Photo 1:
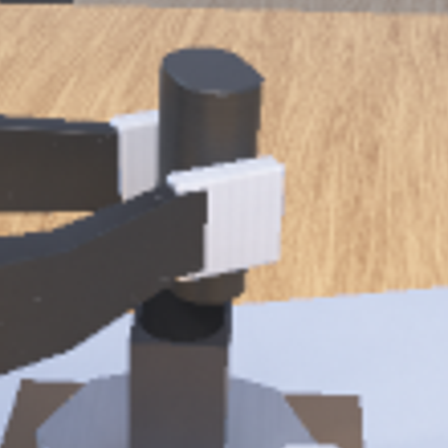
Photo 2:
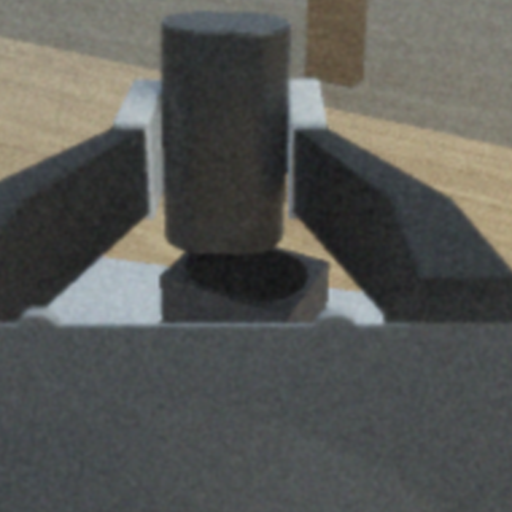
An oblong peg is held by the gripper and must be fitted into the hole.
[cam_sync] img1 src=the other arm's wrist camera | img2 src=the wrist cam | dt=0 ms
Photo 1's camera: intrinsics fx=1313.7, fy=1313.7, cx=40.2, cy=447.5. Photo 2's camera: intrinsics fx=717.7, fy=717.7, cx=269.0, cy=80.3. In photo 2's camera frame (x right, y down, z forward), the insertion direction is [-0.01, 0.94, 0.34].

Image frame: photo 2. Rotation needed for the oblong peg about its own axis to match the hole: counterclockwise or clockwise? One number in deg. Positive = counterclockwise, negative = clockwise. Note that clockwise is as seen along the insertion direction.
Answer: -26.5
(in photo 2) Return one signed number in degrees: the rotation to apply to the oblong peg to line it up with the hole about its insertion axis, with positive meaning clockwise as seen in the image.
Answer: 26.5
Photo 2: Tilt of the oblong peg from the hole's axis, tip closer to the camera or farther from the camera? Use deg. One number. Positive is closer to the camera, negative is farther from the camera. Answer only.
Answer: 1.3
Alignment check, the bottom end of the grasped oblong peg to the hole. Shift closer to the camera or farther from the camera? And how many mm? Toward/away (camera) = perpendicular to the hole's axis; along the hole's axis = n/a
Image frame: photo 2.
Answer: Closer, 6.1 mm
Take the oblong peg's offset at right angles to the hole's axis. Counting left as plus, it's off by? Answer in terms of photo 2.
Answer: 4.7 mm
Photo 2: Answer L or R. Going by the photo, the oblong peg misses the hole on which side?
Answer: L
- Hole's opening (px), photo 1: [182, 310]
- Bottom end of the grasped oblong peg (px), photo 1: [198, 276]
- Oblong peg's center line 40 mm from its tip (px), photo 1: [209, 107]
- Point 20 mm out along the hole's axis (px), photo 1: [184, 229]
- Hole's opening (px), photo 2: [245, 268]
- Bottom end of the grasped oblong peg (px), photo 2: [223, 234]
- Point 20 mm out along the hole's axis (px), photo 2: [245, 185]
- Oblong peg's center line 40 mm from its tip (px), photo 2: [225, 61]
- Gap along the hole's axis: 4.7 mm
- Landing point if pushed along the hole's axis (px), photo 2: [224, 252]
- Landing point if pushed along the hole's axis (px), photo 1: [198, 295]
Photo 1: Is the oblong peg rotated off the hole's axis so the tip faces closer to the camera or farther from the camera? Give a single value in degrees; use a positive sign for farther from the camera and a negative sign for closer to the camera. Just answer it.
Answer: 0.5
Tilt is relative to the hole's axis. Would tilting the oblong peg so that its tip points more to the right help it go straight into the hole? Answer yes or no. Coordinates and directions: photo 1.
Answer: yes
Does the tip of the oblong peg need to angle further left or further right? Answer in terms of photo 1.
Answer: Further right
